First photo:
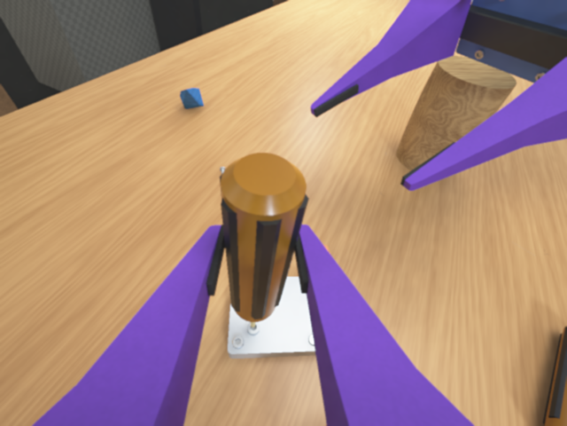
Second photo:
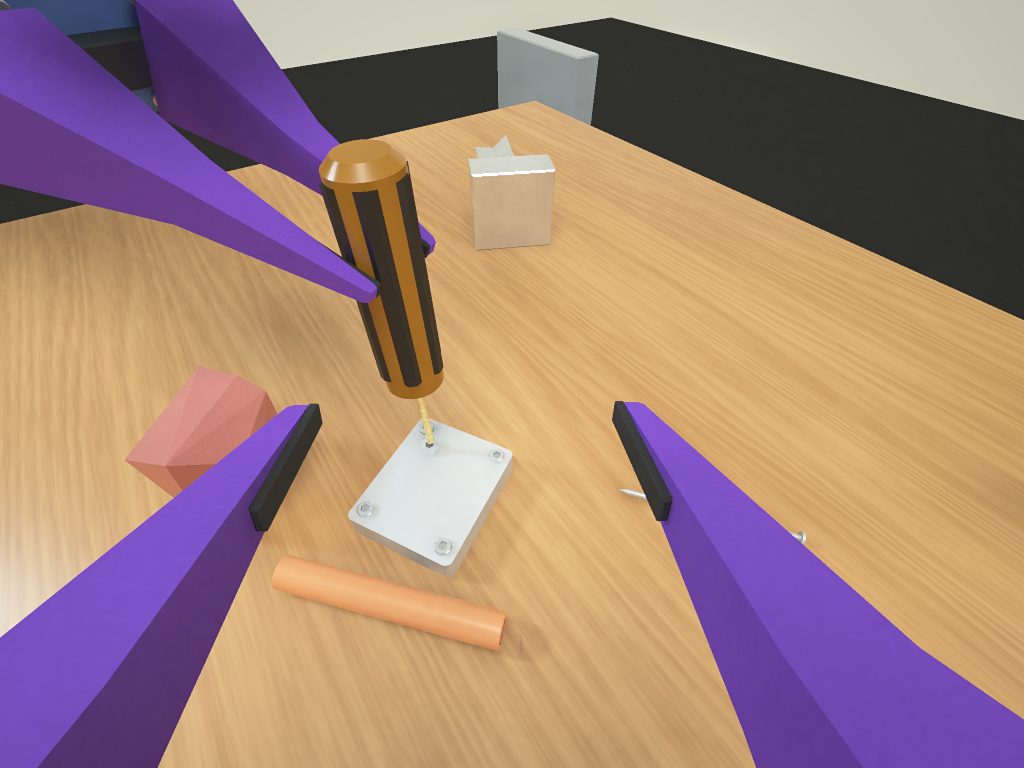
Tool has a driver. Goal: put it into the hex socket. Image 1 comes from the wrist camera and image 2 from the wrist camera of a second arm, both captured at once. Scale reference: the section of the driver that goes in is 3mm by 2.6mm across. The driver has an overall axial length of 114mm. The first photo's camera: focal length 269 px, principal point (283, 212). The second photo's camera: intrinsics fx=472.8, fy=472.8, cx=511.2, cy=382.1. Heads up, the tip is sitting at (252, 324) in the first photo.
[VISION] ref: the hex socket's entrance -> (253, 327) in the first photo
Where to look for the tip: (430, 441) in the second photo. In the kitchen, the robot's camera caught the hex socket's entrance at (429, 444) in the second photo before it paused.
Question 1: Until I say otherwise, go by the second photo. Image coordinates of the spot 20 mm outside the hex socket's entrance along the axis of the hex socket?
(422, 413)

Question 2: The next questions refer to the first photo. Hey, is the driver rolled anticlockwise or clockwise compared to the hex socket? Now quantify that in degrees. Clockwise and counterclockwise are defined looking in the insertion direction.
Hard to tell from this view: probably between 9° clockwise and 26° anticlockwise. A closer look or another angle would help.

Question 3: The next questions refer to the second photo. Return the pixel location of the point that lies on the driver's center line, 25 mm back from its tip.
(421, 401)

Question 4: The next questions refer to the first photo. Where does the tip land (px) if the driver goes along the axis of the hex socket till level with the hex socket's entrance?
(252, 325)

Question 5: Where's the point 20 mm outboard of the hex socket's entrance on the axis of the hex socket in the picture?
(254, 314)

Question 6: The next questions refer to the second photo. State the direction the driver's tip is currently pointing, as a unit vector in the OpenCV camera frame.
[0.02, 0.68, 0.73]

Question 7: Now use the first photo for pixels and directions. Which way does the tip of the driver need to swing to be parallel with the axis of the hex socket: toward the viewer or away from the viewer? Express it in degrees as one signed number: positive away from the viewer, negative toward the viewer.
-1

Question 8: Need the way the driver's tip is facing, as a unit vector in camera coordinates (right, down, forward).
[-0.11, 0.63, 0.77]

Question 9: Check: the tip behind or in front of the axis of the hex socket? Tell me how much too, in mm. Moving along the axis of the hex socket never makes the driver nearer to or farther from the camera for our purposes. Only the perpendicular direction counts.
1 mm behind

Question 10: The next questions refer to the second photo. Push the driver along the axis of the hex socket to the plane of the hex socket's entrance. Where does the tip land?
(431, 443)
